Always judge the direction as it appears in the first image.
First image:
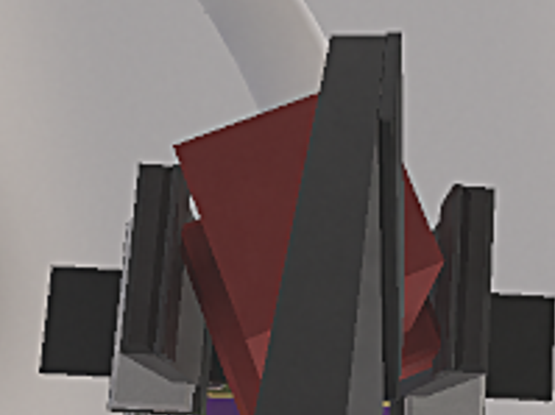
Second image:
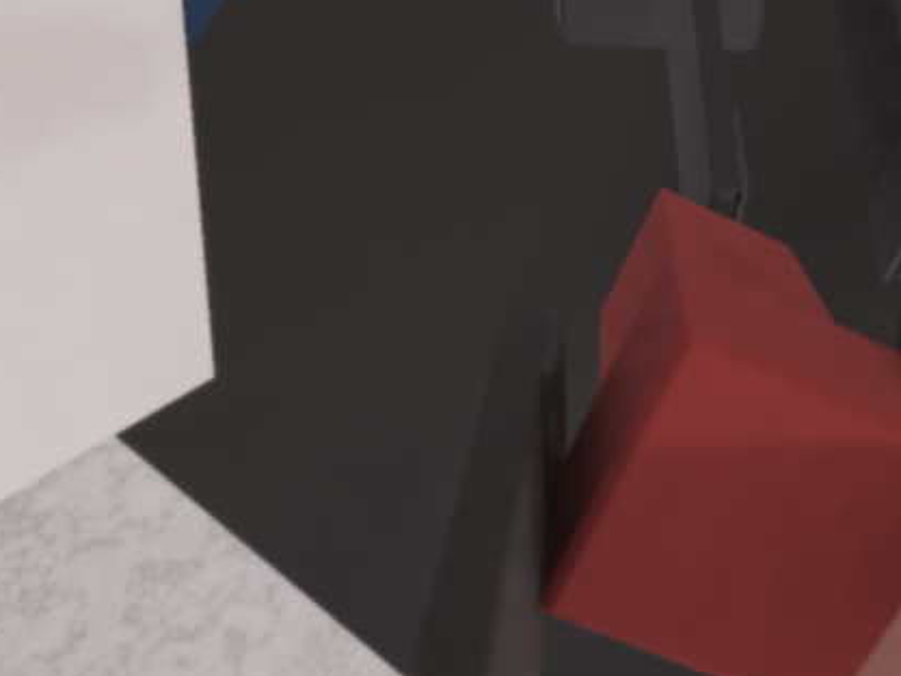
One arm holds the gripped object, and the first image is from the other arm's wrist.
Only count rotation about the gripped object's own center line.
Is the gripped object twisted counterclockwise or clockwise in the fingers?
counterclockwise
